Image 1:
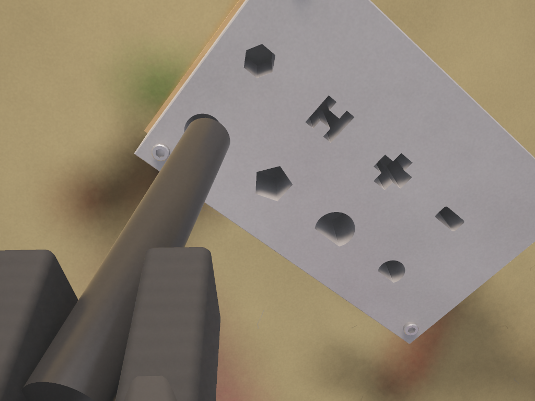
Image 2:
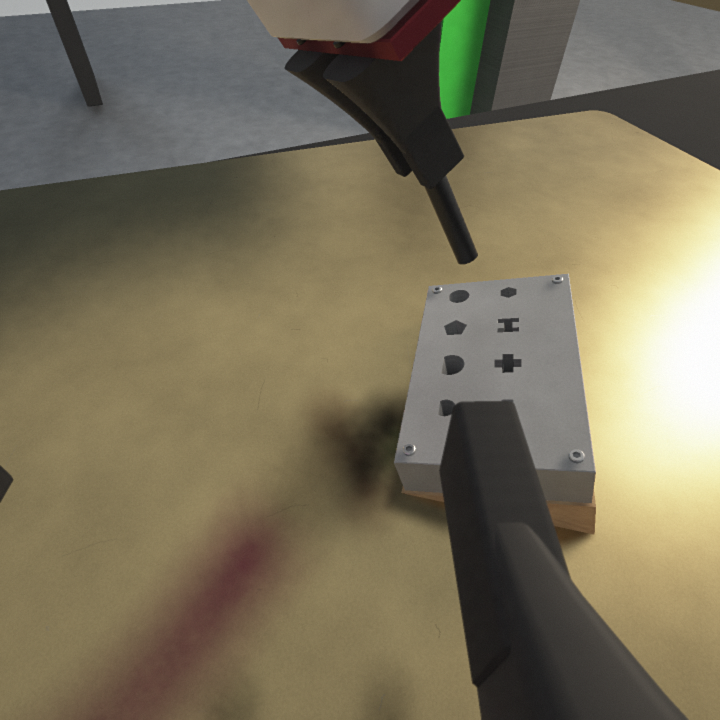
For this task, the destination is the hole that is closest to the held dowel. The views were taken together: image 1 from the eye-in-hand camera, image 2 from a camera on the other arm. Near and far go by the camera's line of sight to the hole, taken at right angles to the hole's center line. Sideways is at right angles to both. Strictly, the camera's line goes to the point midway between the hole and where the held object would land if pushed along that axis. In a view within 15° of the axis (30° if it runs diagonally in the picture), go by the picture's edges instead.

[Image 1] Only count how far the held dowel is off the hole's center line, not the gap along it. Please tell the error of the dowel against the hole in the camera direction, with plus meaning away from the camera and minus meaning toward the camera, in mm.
-6.7 mm
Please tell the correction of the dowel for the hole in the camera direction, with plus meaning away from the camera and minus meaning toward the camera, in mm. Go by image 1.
+6.7 mm
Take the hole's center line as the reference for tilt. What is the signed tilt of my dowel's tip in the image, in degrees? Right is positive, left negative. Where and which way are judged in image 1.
5.6°
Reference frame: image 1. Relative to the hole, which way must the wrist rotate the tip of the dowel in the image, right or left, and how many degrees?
Left, 5.6 degrees
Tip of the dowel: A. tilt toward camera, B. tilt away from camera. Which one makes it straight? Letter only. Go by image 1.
B
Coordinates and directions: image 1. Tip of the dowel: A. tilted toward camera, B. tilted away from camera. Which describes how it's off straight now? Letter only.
A
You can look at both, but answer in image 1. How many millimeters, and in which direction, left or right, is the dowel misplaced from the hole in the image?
1.5 mm, right
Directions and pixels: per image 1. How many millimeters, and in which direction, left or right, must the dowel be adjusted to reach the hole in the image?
1.5 mm, left
